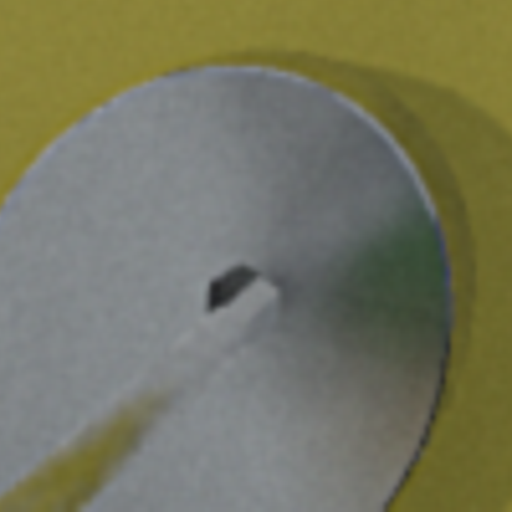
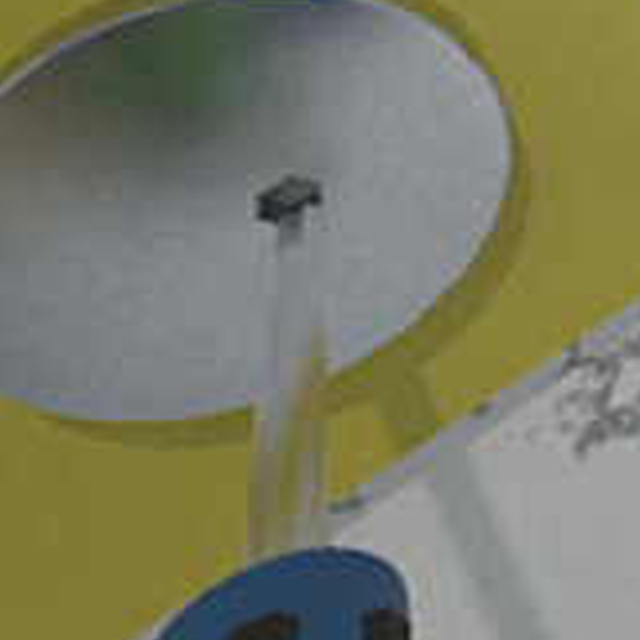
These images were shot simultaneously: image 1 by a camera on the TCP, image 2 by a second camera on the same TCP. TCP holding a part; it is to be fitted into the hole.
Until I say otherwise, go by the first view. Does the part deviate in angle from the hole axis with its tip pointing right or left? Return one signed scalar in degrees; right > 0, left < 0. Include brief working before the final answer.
Tip at (257, 304)
30 mm back along its center line: (133, 420)
If it were straight, that would be at (131, 419)
The difference has a component of 1.8 px right
At about 12.6 px/mm, that's 1.8 / 12.6 = 0.1 mm
Its tail end leans asin(0.1 / 30) = 0° that way
Final answer: 0
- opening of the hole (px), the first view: (237, 300)
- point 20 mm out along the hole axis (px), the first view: (156, 371)
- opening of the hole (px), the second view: (290, 203)
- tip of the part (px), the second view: (303, 223)
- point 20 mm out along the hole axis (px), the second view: (283, 291)
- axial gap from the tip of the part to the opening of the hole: 1.0 mm
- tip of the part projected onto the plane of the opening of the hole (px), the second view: (303, 219)
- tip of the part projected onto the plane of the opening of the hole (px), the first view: (261, 300)
